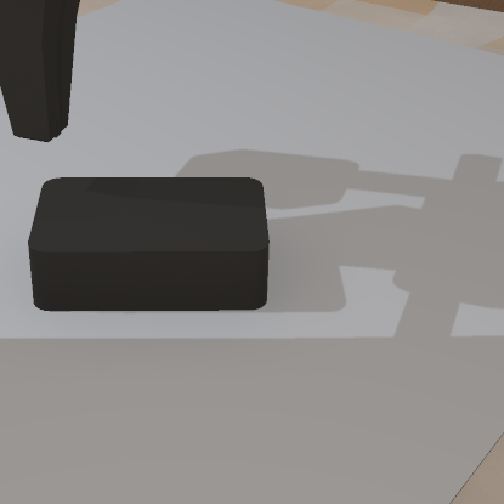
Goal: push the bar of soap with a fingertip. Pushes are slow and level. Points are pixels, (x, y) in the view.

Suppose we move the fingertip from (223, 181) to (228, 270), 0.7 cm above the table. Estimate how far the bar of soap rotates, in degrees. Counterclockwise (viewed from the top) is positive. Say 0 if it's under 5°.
-46
